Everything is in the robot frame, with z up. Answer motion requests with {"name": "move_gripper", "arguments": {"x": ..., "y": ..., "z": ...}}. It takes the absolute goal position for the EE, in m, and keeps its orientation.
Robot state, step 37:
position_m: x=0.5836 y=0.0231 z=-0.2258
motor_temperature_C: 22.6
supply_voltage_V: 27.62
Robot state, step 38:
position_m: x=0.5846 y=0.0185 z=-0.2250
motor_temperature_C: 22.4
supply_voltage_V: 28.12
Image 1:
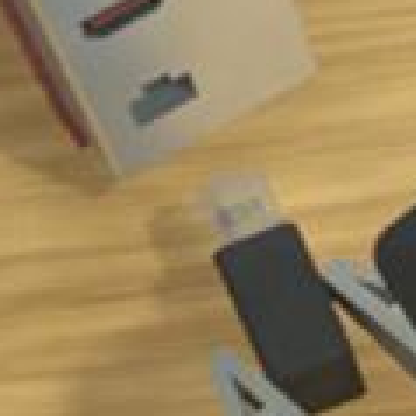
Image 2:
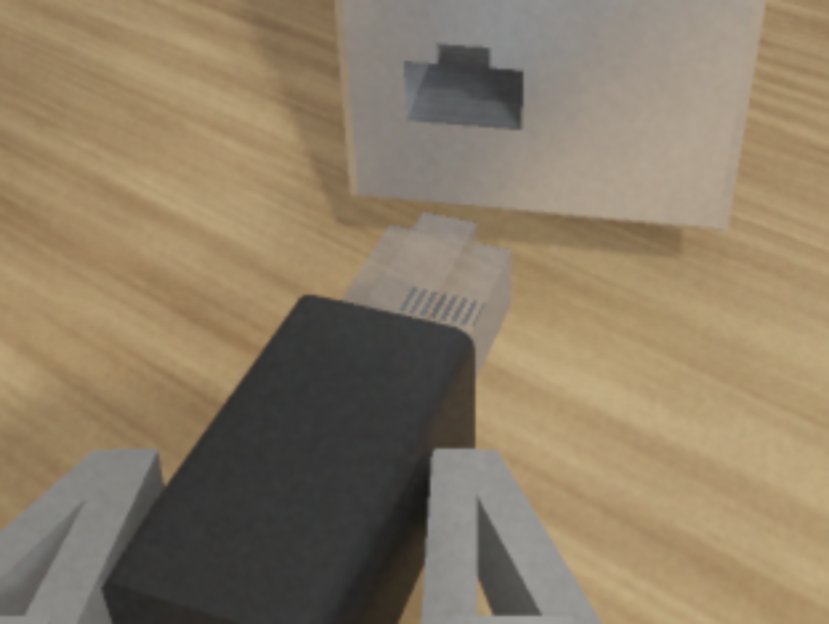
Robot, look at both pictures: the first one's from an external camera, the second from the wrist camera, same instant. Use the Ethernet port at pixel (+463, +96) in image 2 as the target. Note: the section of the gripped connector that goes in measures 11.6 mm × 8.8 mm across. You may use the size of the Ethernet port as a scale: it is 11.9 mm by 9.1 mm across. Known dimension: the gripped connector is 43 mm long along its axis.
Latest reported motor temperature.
22.4 C
